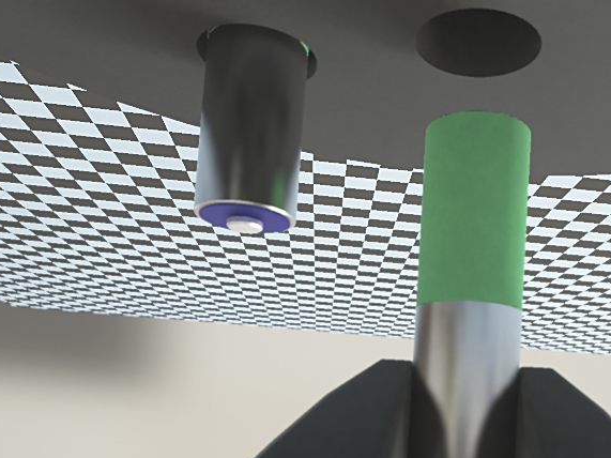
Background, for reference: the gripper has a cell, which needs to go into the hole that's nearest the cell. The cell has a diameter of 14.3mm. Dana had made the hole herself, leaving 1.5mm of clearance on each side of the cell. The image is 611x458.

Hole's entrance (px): (477, 45)
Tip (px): (478, 132)
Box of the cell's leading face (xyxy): [426, 108, 530, 153]
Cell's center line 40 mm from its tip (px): (462, 424)
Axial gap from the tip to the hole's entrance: 12 mm
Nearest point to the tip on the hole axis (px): (472, 128)
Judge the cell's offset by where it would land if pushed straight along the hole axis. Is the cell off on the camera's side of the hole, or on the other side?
the other side
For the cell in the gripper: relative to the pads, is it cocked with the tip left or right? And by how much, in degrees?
0°
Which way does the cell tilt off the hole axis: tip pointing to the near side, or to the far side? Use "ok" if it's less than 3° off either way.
ok
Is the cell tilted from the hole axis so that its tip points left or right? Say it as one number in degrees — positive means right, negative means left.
0
